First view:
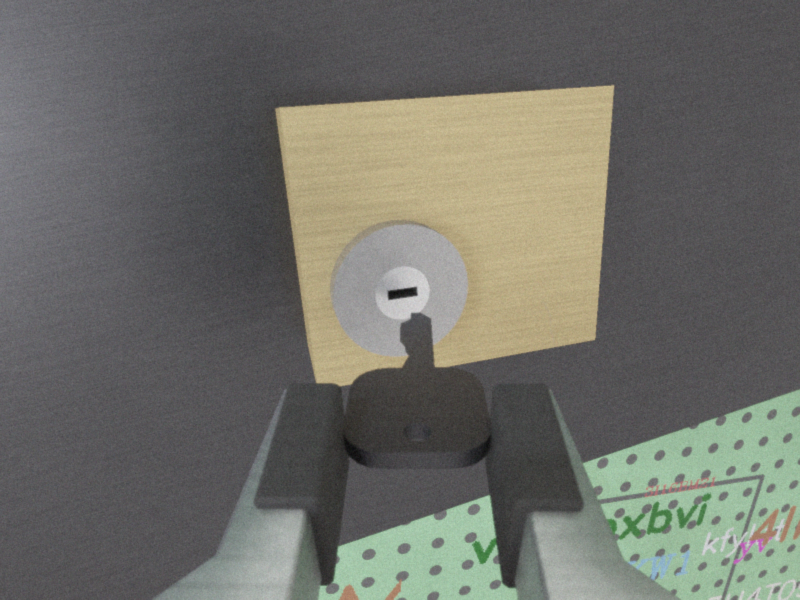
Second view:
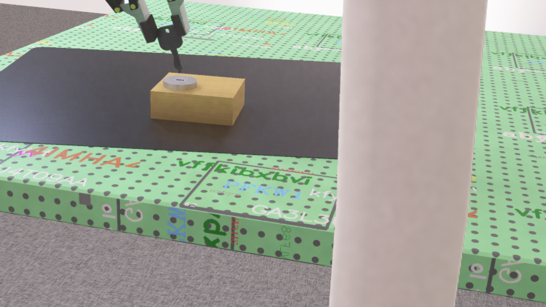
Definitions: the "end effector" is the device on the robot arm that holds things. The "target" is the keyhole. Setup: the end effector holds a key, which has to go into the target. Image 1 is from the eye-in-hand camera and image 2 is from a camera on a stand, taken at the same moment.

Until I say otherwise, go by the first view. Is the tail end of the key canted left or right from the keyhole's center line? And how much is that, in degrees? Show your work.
Tip at [415, 316]
30 mm back along its center line: [416, 399]
If it were straight, that would be at [467, 382]
The difference has a component of 48.0 px left
At about 5.97 px/mm, that's 48.0 / 5.97 = 8.0 mm
Its tail end leans asin(8.0 / 30) = 15° that way, so its tip points right
Answer: left, 15°
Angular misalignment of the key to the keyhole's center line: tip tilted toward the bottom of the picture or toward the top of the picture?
up
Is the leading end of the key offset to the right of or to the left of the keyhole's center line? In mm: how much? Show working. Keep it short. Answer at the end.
Tip at [415, 316], keyhole at [402, 293]
Gap along the axis ≈ 7.8 mm
Pushed straight in, it lands at [405, 304]
Its miss has a component of 3.3 px right
Scale that way ≈ 4.31 px/mm
Offset = 3.3 / 4.31 = 0.8 mm
Answer: right, 0.8 mm
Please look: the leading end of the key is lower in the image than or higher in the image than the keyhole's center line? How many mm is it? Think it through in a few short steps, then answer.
Tip at [415, 316], keyhole at [402, 293]
Gap along the axis ≈ 7.8 mm
Pushed straight in, it lands at [405, 304]
Its miss has a component of 11.1 px toward the bottom of the picture
Scale that way ≈ 4.18 px/mm
Offset = 11.1 / 4.18 = 2.7 mm
Answer: lower, 2.7 mm
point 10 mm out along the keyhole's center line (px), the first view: [414, 308]
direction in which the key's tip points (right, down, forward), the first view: [0.02, -0.42, 0.91]
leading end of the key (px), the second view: [180, 72]
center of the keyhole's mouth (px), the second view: [180, 80]
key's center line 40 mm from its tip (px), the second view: [167, 30]
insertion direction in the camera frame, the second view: [-0.05, 0.93, 0.37]
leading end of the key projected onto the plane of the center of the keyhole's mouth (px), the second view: [180, 80]
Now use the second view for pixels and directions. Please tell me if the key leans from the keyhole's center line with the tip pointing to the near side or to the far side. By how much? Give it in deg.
0°
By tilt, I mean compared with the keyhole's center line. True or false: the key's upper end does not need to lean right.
false
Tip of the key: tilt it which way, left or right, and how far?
16° to the left
